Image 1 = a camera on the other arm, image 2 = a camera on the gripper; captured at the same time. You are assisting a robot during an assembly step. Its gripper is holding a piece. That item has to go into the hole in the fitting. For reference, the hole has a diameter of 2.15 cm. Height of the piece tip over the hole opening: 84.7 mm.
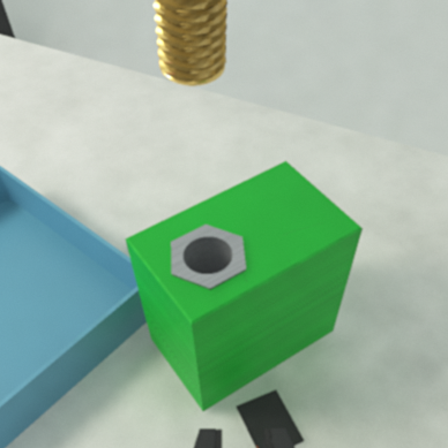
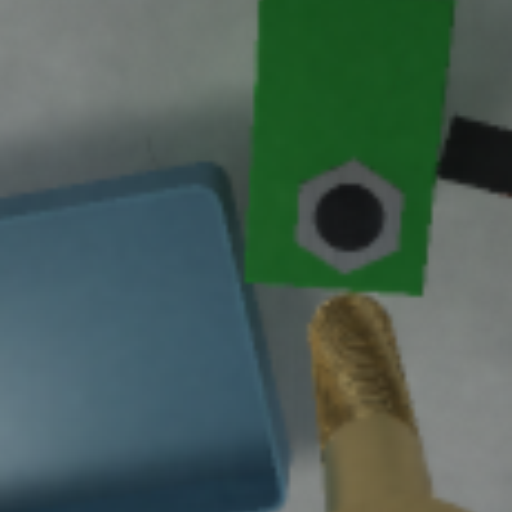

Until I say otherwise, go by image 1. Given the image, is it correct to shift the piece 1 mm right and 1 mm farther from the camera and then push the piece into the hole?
No. Swing the piece's back end 2° left and 3° farther from the camera, pivoting on its leading end. Then make that move, and slide it straight in.
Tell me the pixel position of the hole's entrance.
[207, 254]
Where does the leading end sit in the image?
[192, 66]
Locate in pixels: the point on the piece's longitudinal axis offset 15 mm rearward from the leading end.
[191, 14]
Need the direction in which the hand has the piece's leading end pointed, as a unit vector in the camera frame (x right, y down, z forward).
[-0.02, 0.50, 0.87]
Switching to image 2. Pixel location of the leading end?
[350, 329]
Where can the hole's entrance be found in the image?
[349, 218]
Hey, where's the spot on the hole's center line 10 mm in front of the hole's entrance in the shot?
[349, 228]
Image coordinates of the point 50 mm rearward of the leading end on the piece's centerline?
[367, 427]
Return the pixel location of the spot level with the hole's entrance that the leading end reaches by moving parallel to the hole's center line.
[350, 221]
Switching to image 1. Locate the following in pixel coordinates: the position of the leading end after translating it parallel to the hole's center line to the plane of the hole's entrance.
[206, 256]
